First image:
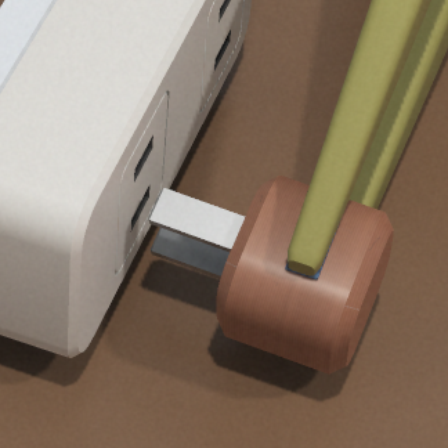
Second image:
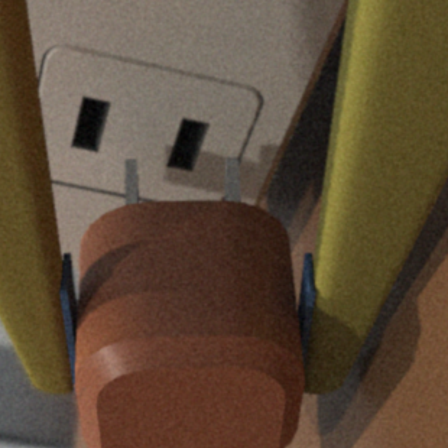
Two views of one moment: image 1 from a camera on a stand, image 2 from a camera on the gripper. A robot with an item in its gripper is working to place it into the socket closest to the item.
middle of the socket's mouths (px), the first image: (142, 183)
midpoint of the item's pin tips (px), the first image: (155, 220)
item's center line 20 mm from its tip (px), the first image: (266, 260)
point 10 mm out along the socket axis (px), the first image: (198, 201)
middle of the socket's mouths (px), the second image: (139, 135)
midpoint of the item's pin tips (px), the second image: (181, 174)
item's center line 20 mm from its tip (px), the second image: (185, 295)
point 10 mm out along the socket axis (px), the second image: (137, 190)
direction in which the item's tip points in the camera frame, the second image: [-0.03, -0.84, 0.55]
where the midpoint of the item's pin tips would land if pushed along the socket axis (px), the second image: (181, 155)
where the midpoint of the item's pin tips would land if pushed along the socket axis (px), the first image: (136, 214)

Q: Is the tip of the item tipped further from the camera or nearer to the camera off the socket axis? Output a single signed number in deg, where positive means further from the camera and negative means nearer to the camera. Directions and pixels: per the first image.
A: -1.1

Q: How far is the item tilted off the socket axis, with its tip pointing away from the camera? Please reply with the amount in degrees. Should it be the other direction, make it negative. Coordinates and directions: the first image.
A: -1.1

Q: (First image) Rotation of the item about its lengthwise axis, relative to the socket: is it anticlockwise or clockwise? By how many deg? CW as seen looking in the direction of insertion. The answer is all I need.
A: 15.2° anticlockwise

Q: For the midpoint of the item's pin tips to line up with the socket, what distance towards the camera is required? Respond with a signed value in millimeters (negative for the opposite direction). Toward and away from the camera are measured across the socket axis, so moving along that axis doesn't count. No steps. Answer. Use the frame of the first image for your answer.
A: 3.6

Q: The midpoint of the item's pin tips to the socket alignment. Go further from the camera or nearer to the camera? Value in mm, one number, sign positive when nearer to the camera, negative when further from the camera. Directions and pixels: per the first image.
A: 3.6

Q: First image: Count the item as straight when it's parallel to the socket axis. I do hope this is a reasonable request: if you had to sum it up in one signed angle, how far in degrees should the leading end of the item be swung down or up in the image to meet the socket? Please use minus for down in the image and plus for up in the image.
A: -1.8°

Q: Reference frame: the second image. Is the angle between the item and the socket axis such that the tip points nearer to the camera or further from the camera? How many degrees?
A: 1.1° nearer
